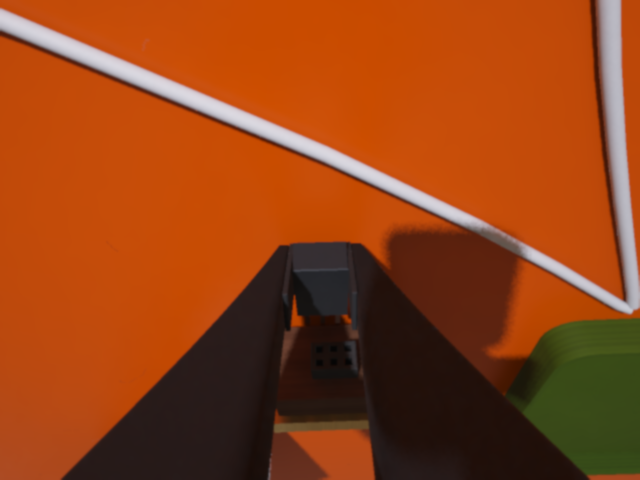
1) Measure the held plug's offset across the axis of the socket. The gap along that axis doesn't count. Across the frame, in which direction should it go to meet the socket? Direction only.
right

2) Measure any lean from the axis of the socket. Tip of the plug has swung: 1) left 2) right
1

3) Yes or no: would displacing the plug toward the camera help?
Yes

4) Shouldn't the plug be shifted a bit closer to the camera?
Yes
